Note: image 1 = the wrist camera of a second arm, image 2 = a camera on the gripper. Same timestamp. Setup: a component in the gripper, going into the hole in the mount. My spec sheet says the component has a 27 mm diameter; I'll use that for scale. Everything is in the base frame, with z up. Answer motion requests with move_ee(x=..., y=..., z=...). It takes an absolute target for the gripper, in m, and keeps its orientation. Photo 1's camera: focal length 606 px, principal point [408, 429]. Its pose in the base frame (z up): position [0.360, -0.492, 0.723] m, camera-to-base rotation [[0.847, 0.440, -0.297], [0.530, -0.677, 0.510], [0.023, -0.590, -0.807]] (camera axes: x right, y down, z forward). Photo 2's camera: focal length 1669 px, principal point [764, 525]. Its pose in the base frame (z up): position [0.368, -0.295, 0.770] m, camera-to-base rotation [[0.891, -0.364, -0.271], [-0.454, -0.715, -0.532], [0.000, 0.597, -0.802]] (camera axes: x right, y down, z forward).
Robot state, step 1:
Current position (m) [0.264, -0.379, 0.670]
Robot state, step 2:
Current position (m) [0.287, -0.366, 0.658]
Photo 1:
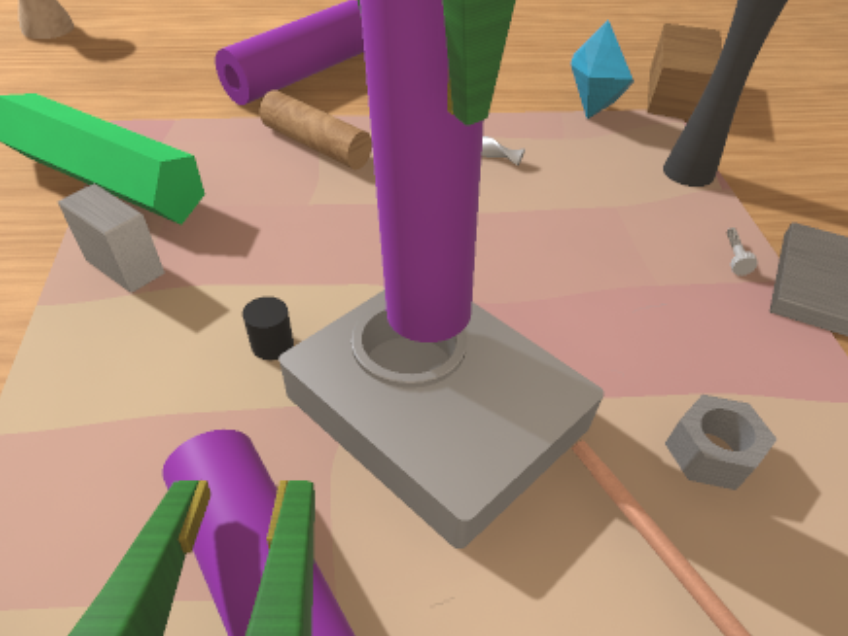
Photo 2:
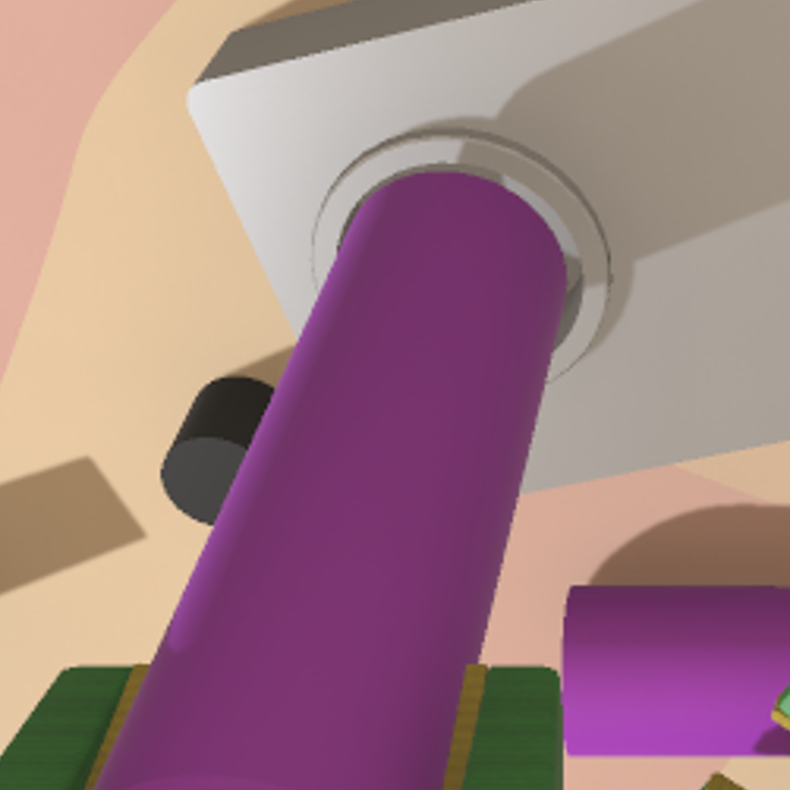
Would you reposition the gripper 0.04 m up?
move_ee(x=0.287, y=-0.366, z=0.698)

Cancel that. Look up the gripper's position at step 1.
[0.264, -0.379, 0.670]

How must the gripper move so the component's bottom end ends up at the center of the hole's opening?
move_ee(x=0.283, y=-0.371, z=0.648)
